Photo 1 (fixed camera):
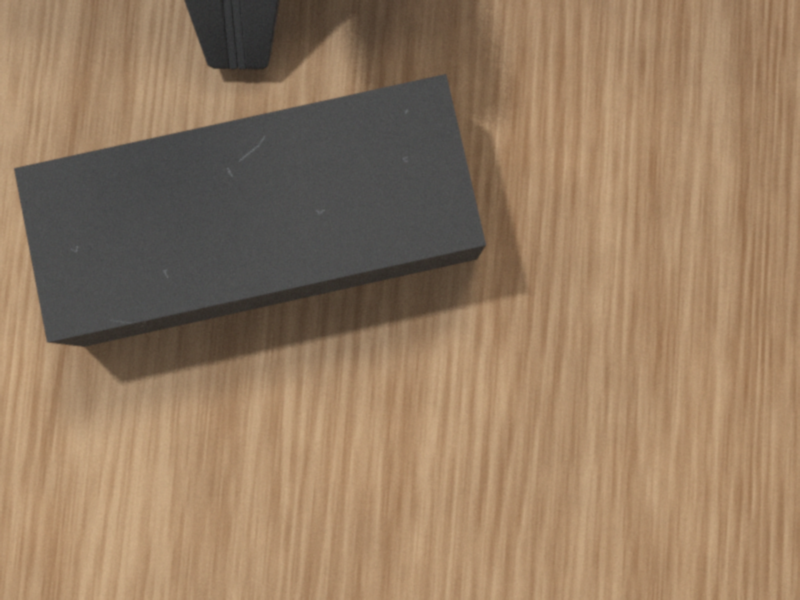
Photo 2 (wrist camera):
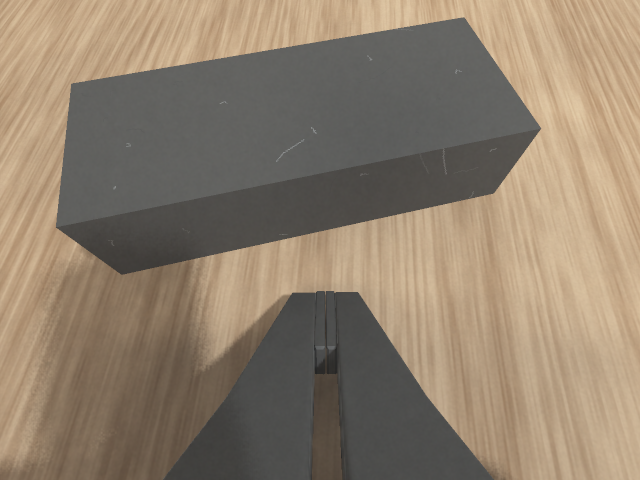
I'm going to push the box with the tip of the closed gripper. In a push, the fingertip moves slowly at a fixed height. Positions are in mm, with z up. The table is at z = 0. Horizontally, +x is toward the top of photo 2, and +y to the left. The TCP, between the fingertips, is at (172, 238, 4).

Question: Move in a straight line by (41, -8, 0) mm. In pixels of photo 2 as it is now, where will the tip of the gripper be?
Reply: (349, 176)

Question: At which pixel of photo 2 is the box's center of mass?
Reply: (297, 142)

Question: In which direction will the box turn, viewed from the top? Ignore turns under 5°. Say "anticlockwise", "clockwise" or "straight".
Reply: anticlockwise

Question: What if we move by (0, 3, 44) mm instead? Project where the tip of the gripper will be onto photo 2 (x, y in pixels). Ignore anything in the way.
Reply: (308, 217)

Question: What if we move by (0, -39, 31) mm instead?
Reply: (529, 252)

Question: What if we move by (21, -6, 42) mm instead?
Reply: (353, 125)

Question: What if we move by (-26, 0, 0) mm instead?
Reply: (326, 409)
